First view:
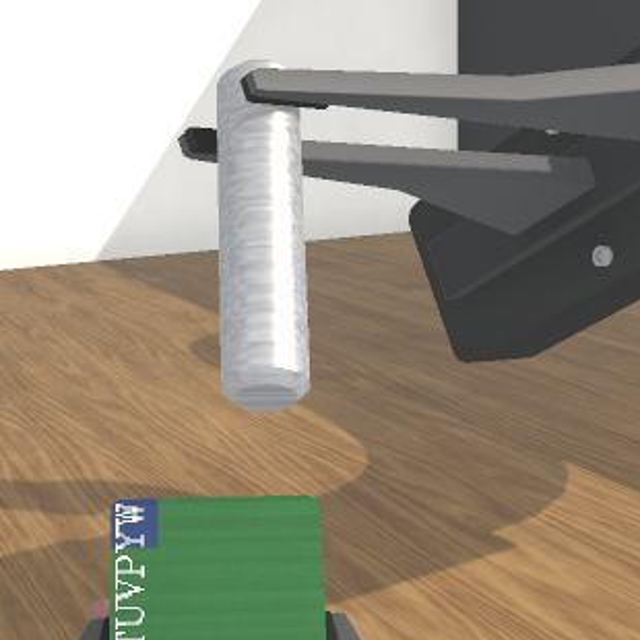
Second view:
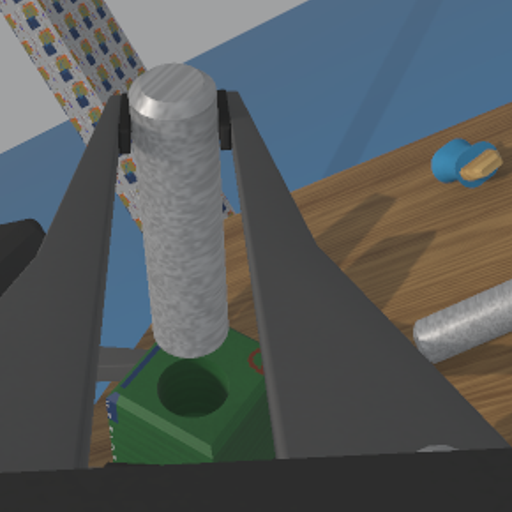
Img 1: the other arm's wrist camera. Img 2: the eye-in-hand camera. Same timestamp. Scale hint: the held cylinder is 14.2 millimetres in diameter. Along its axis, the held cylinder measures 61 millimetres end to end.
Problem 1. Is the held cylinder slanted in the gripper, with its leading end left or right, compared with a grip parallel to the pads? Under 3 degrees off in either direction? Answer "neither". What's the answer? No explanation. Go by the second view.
neither
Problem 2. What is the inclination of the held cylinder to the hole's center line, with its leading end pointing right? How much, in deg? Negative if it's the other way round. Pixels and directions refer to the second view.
1
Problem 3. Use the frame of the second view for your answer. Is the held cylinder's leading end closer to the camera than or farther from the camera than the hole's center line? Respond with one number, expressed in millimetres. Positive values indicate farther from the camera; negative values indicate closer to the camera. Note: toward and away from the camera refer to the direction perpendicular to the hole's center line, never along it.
-6.2
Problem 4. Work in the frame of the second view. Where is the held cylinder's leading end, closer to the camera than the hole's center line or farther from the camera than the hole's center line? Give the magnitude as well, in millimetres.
6.2 mm closer
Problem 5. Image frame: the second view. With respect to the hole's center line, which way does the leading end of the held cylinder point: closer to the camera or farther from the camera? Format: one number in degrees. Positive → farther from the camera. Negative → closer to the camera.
0
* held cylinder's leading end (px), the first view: (265, 398)
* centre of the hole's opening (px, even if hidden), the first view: (239, 528)
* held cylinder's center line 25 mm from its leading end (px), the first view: (262, 260)
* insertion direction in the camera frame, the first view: [0.03, 0.94, -0.33]
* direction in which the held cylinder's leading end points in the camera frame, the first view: [0.02, 0.95, -0.32]
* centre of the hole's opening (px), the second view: (193, 386)
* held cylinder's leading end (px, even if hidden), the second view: (191, 334)
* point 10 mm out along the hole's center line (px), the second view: (191, 355)
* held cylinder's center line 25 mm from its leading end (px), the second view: (184, 241)
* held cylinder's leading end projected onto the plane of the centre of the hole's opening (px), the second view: (195, 412)
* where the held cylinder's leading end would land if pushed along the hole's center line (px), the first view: (271, 536)
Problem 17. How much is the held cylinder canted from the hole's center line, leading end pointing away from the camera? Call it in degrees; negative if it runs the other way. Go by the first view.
1
